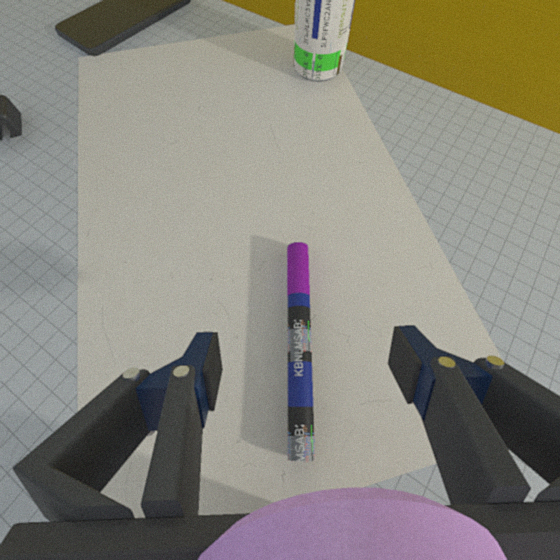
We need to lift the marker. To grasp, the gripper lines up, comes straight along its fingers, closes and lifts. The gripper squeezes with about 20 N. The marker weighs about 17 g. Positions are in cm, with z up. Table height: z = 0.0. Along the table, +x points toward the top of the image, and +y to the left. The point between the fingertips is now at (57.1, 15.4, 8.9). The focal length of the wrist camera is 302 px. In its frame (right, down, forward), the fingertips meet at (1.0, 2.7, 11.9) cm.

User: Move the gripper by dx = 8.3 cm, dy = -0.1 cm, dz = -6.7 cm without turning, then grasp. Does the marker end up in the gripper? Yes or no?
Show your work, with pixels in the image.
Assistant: Open fingertips: (247, 249) and (342, 246)
Their height above the table: 2.2 cm
Way in: clear.
The fingers overlap it by 0.2 cm from their tips.
They meet a corner or a slope.
That's too steep for friction to hold.
Answer: No
